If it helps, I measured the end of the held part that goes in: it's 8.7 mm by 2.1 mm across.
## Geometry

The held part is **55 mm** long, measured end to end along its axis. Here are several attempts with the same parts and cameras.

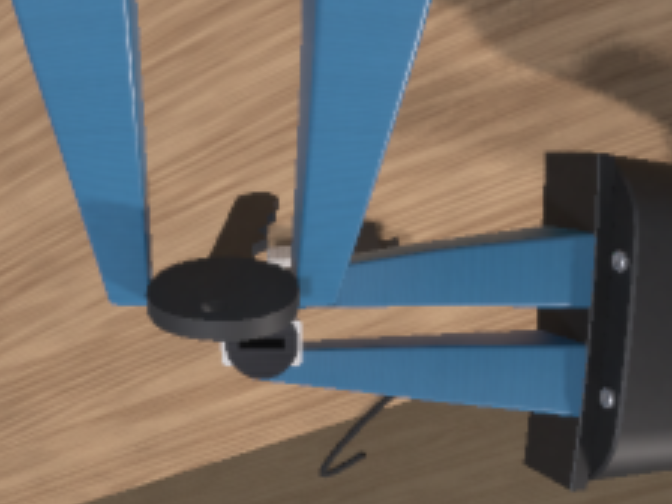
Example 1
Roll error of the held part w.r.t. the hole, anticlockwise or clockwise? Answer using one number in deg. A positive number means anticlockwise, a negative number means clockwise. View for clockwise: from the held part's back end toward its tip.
0
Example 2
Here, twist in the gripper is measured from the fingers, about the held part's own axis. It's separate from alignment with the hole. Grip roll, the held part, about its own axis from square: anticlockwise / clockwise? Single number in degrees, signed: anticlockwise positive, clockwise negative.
2
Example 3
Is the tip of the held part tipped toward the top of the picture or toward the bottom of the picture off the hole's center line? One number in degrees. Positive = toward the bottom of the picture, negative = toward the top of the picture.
-18

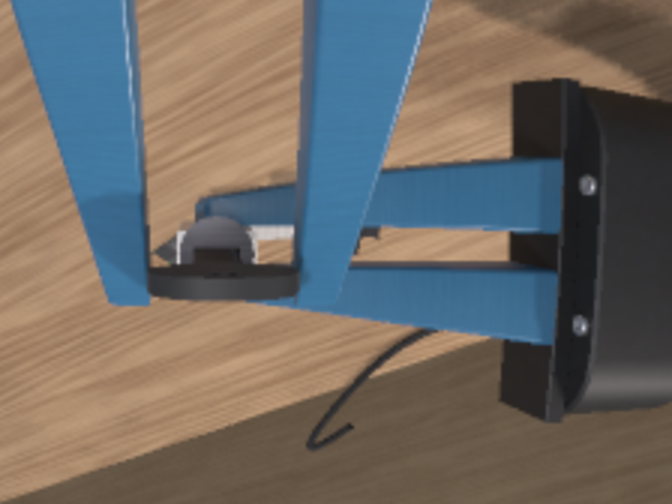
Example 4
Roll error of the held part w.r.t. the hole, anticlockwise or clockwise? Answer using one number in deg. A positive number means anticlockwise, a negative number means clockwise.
0
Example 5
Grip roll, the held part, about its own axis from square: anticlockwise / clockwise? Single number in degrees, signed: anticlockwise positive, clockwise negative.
0
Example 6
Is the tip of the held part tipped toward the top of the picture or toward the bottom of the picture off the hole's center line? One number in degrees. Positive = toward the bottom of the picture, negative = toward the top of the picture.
0
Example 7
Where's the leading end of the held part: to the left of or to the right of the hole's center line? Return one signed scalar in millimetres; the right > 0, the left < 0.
0.0

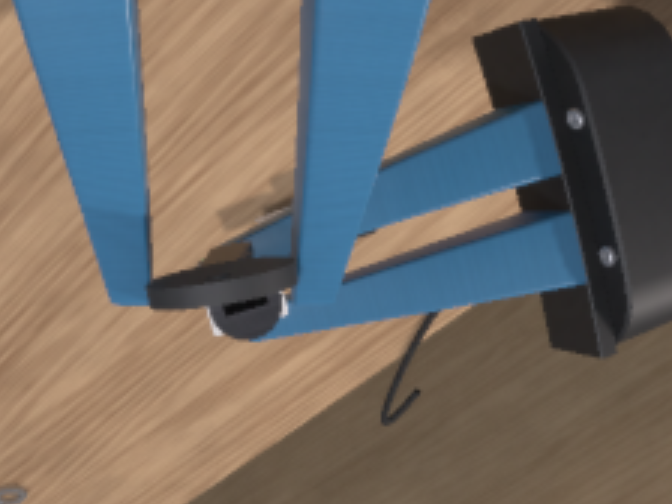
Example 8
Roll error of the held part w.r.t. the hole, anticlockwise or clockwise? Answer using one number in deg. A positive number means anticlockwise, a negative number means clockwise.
-7
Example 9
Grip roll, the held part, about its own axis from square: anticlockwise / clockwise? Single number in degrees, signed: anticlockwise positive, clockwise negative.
10
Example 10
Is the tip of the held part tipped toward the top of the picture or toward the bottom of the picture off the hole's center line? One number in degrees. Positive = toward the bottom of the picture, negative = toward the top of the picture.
-2
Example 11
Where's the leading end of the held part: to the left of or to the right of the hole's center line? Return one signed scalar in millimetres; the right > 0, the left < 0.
-2.5

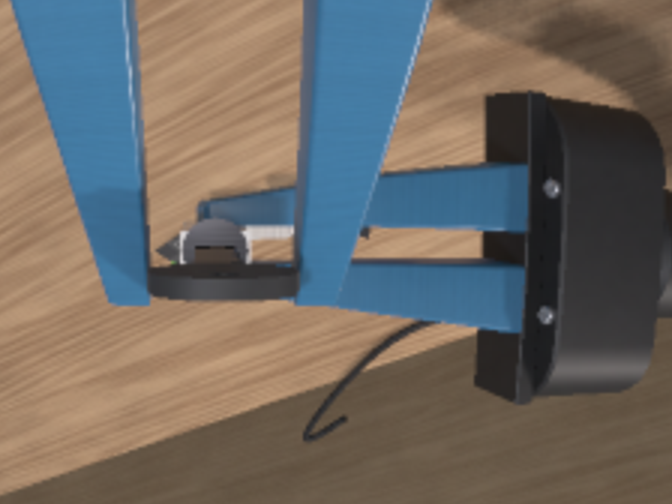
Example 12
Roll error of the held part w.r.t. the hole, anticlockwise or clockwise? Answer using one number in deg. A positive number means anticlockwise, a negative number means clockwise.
0
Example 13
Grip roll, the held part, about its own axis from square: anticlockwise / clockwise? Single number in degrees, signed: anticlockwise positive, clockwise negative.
0
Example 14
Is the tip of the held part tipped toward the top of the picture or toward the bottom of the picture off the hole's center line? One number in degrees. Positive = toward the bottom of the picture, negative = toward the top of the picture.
0

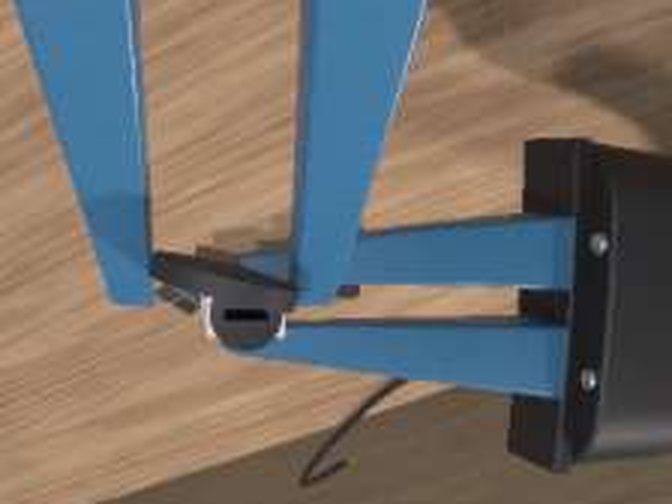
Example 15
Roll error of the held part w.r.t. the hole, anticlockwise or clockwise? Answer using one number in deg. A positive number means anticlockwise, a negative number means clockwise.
-14
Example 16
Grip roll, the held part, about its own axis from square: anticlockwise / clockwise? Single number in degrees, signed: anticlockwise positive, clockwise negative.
-14
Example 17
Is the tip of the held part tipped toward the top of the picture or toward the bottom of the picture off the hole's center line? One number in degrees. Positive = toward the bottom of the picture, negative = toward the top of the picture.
-2
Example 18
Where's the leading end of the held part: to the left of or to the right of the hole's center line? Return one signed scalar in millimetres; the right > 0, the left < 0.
-5.9

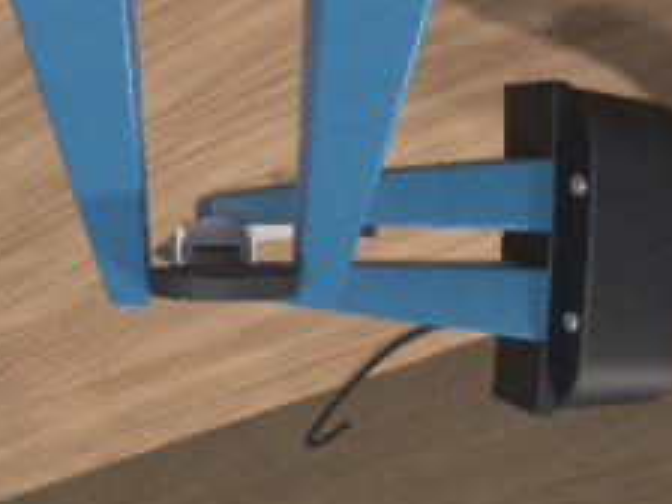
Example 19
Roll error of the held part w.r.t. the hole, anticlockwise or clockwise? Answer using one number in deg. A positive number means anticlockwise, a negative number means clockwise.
0
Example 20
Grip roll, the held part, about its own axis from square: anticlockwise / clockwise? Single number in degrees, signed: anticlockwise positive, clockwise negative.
0
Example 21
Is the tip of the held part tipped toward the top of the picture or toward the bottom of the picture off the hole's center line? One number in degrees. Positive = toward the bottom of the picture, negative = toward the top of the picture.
0
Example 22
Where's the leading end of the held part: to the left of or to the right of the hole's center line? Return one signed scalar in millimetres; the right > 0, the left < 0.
0.0

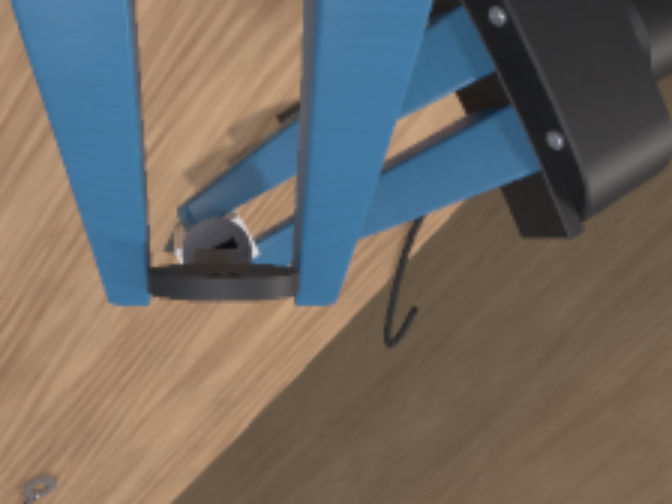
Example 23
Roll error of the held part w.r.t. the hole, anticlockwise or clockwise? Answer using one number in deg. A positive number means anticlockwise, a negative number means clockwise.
-28
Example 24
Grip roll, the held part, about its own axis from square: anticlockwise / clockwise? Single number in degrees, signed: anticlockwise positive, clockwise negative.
0
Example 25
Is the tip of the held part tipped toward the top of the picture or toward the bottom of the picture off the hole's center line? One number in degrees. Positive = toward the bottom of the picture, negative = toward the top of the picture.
2
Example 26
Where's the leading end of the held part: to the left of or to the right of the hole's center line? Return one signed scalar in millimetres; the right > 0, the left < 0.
-0.7

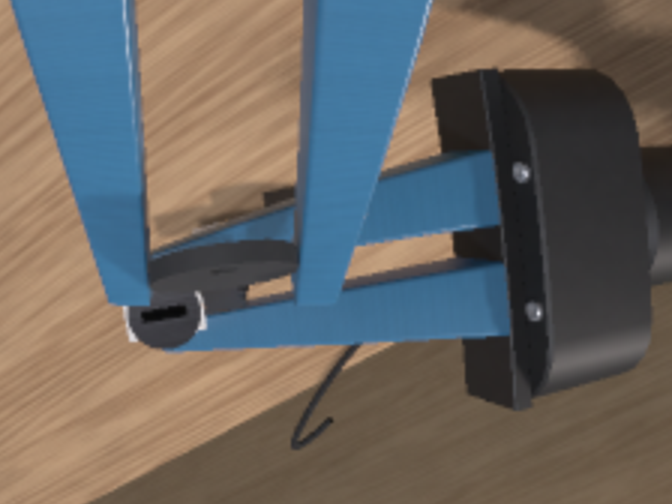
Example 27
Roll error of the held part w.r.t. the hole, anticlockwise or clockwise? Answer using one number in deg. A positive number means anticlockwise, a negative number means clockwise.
-2
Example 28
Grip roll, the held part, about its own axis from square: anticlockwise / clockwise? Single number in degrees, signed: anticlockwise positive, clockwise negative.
7
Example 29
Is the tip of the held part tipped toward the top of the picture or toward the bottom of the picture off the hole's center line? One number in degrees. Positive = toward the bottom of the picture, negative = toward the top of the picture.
15
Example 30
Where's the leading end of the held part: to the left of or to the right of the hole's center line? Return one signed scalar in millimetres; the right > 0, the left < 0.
12.4
